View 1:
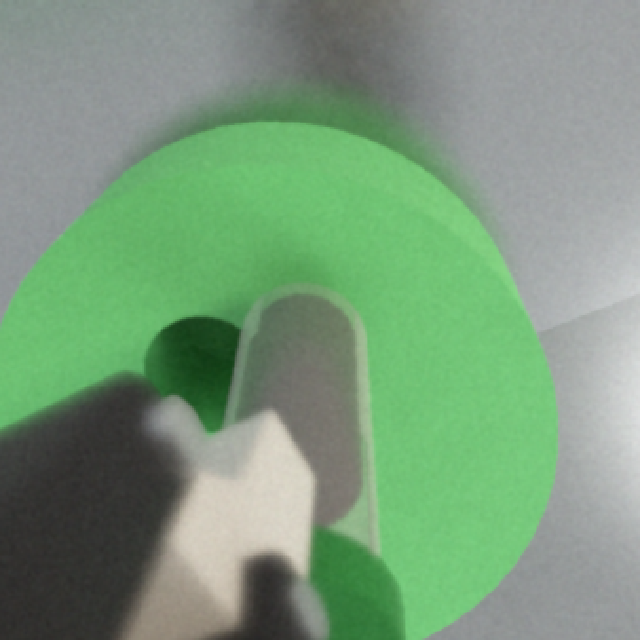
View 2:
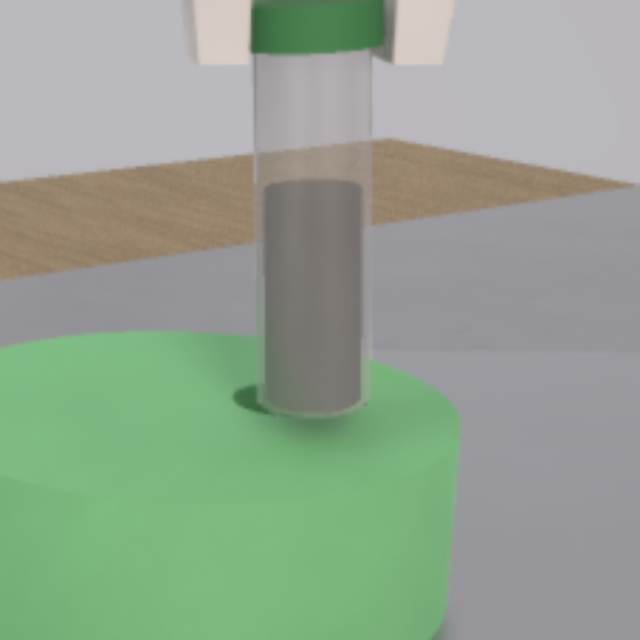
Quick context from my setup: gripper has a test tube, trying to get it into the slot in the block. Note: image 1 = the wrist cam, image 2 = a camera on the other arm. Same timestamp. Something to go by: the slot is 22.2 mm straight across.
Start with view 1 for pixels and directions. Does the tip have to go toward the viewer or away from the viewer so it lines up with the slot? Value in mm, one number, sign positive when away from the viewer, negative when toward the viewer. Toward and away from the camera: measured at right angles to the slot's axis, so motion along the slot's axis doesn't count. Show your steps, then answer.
View 1: tip at [304, 340], slot at [208, 377]
View 2: tip at [313, 404], slot at [288, 399]
Let g be the gap along the axis, d the offset away from view 1's camera, and s the offset to the right in view 1
s ≈ 14.2 mm
In view 1 it looks -11.3 mm out along the axis: 0.45 g + 0.89 d - 0.09 s = -11.3
In view 2 it looks -0.7 mm out along the axis: 0.95 g + 0.16 d - 0.26 s = -0.7
Solving: g = 5.5 mm, d = -14.0 mm
Answer: +14.0
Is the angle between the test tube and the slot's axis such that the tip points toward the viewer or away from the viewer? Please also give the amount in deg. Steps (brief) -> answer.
Tip at [304, 340]
30 mm back along its center line: [298, 436]
If it were straight, that would be at [293, 426]
The difference has a component of 8.5 px away from the viewer
At about 6.45 px/mm, that's 8.5 / 6.45 = 1.3 mm
Its tail end leans asin(1.3 / 30) = 2° that way, so its tip points toward the viewer
Answer: 2 degrees toward
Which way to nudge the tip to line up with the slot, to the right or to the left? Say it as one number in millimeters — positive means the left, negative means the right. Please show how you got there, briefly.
Tip at [304, 340], slot at [208, 377]
Gap along the axis ≈ 5.5 mm
Pushed straight in, it lands at [306, 328]
Its miss has a component of 83.5 px to the right
Scale that way ≈ 5.9 px/mm
Offset = 83.5 / 5.9 = 14.2 mm
Answer: +14.2
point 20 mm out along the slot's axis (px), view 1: [189, 431]
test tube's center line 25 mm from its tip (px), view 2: [312, 273]
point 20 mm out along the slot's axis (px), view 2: [294, 301]
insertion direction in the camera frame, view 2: [0.00, 0.96, 0.29]
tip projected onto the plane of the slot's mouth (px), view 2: [311, 432]
